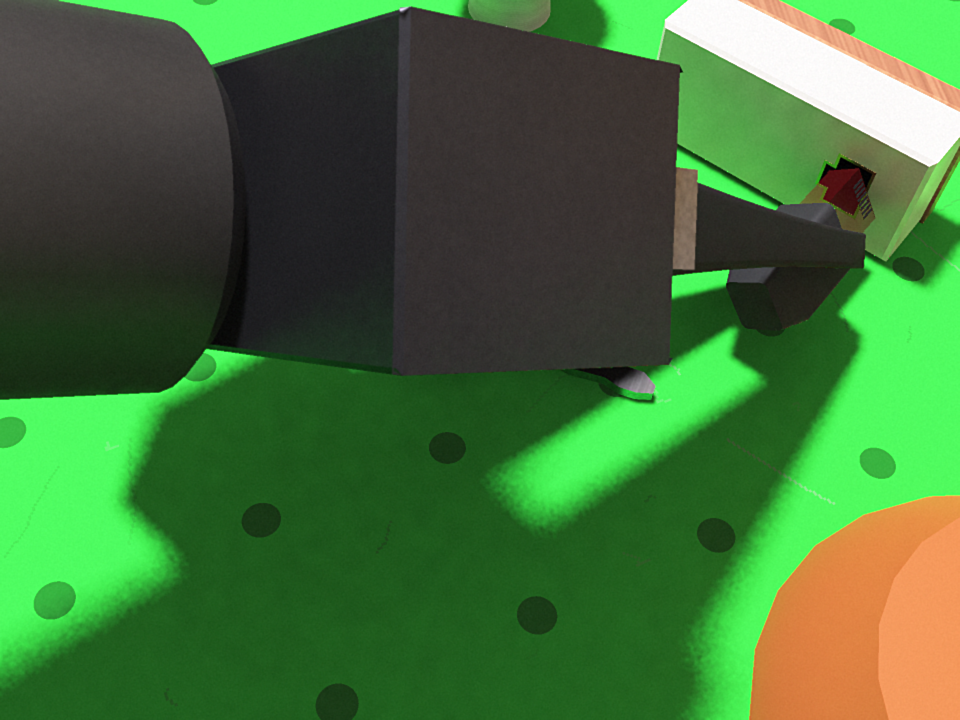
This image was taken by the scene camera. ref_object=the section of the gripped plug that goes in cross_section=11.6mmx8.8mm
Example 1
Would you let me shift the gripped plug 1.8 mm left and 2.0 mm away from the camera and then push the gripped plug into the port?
Not yet. Twist the gripped plug 37.7° clockwise, as seen from its rear end. Then make that move, and slide it straight in.
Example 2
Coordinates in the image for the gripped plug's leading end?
(853, 193)
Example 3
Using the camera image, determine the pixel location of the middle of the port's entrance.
(847, 186)
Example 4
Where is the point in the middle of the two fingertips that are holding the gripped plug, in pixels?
(815, 251)
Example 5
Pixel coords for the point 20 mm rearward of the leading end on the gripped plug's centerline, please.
(804, 249)
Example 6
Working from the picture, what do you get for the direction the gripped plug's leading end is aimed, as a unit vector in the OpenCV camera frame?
[0.63, -0.61, 0.47]
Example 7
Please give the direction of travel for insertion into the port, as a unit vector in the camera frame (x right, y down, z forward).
[0.63, -0.61, 0.47]
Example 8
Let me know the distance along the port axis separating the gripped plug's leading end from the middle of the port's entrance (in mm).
2.6 mm
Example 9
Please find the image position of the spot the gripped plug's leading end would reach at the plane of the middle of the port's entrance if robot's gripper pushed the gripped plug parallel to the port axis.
(859, 186)
